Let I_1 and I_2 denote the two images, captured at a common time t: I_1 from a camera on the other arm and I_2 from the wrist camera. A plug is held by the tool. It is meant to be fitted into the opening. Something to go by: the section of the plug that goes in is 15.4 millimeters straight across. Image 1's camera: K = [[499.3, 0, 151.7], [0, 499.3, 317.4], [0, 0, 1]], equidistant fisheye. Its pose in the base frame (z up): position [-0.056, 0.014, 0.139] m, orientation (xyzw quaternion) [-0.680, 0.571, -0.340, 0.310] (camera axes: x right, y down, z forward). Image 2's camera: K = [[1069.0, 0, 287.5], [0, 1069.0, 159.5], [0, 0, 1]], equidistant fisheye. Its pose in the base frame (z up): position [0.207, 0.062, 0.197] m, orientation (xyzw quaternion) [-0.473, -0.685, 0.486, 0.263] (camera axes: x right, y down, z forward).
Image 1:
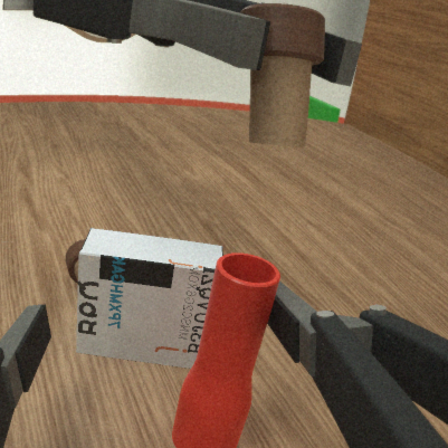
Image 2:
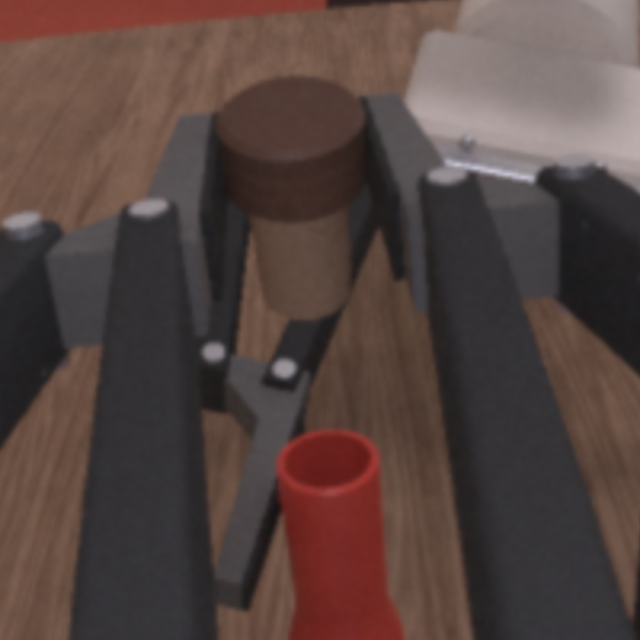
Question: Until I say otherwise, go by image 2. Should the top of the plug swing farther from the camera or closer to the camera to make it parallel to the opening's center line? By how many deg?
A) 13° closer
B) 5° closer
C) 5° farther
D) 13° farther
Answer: D
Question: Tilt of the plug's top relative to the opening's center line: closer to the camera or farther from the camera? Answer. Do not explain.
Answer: Closer
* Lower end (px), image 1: (277, 144)
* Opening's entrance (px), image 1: (248, 268)
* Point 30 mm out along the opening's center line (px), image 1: (271, 169)
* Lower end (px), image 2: (306, 288)
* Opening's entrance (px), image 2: (327, 459)
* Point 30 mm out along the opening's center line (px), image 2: (313, 321)
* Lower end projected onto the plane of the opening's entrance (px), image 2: (324, 462)
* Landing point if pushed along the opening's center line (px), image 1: (249, 267)
